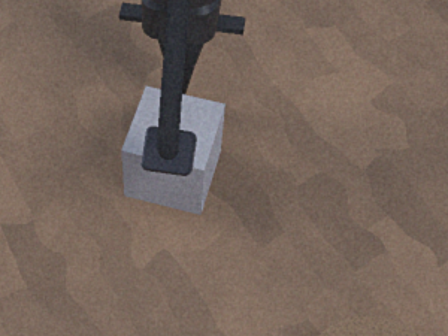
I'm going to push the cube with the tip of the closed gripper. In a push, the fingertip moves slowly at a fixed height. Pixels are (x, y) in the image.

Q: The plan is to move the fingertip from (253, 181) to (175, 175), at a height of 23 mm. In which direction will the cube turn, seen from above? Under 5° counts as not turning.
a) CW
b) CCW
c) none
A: a
